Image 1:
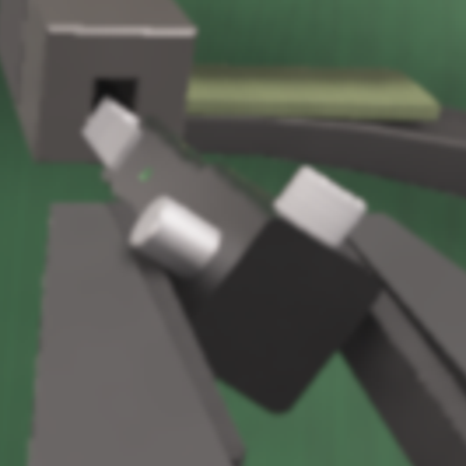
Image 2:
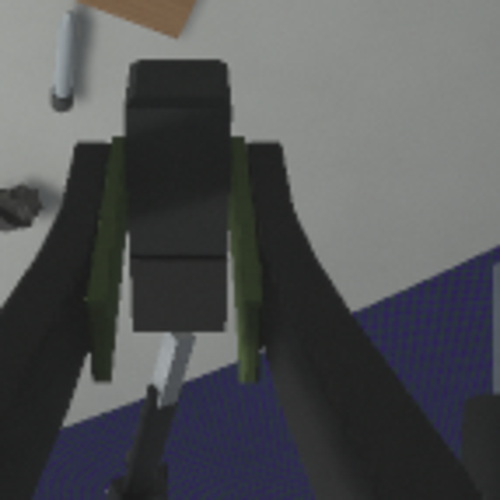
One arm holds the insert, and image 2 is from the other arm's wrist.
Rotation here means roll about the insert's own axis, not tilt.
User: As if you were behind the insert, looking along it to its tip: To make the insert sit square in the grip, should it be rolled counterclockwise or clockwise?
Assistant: Counterclockwise
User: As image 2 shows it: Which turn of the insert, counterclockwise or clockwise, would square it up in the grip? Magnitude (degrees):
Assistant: 31° clockwise
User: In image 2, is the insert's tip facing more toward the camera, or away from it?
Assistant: Toward
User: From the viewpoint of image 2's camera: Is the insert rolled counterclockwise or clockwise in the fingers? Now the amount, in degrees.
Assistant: 31° counterclockwise
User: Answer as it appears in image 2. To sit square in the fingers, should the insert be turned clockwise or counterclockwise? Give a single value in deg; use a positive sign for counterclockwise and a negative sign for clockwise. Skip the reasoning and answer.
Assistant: -31
